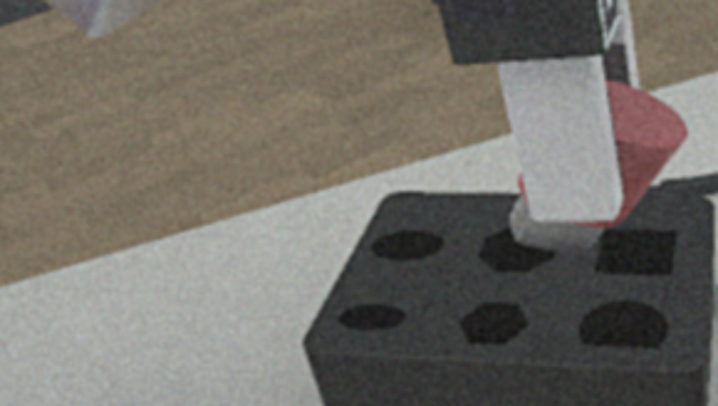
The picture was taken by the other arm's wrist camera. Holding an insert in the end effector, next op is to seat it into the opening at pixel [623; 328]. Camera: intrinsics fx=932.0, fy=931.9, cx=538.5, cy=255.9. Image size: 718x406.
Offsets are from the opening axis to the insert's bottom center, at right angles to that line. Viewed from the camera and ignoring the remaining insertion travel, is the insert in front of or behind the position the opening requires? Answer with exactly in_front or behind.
behind

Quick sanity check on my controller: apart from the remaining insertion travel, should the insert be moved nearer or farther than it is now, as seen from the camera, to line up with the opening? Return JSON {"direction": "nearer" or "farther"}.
{"direction": "nearer"}

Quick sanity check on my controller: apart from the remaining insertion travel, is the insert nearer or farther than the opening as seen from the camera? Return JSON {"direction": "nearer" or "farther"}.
{"direction": "farther"}

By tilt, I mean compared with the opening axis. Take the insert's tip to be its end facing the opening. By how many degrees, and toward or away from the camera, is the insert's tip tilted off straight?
20 degrees, away from the camera.

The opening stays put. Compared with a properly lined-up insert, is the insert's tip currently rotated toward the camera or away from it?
The tip is rotated 20° away from the camera.

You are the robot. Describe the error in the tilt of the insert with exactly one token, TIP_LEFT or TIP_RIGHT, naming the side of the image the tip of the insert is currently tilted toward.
TIP_LEFT

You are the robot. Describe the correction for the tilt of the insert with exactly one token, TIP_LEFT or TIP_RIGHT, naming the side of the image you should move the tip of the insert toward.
TIP_RIGHT

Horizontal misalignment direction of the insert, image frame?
left

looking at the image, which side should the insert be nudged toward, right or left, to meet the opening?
right

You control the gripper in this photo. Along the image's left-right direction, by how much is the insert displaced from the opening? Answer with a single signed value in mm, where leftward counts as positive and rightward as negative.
+18.2 mm

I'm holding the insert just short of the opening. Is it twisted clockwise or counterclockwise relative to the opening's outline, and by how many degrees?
Counterclockwise, 13 degrees.

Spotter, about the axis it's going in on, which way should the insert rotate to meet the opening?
Clockwise
